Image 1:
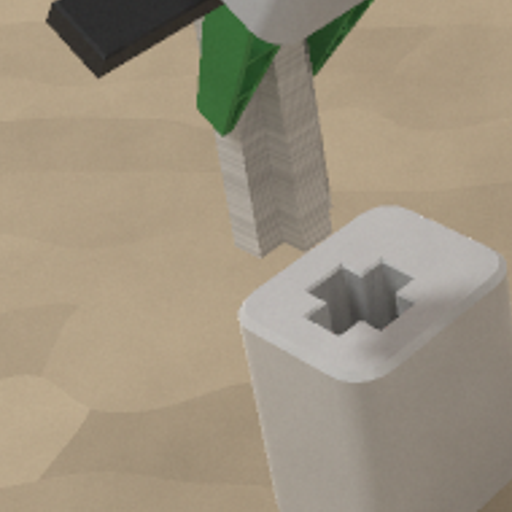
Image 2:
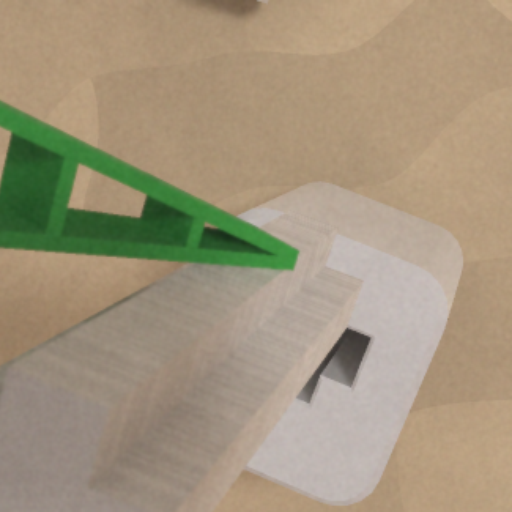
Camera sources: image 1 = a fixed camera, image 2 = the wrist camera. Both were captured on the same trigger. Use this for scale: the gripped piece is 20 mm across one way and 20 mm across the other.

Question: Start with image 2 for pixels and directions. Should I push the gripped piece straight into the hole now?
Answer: Not yet. Move the gripped piece 4.5 mm left and 17.0 mm toward the bottom of the picture. Then push it straight in.
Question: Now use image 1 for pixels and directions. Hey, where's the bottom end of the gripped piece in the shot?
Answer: (284, 226)
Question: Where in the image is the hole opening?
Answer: (360, 295)
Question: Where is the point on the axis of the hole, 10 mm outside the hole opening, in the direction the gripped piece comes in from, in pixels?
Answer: (354, 259)
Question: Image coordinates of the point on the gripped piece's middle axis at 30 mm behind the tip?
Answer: (264, 104)
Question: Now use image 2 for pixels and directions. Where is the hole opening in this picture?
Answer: (303, 340)
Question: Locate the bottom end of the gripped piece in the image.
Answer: (293, 280)
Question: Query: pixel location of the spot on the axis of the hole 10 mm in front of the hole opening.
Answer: (292, 353)
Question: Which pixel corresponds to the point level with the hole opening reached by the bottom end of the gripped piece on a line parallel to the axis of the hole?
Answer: (329, 250)
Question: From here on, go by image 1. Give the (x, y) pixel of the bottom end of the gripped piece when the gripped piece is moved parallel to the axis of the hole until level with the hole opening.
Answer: (306, 343)
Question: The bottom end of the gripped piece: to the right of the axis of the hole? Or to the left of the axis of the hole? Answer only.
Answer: left
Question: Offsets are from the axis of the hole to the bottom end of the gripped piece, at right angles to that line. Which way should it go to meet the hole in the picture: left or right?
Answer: Right
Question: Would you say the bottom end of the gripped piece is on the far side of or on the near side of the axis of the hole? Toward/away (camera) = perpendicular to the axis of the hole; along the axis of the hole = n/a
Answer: near side
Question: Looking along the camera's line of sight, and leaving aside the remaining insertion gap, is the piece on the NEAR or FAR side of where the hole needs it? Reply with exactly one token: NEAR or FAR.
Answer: NEAR
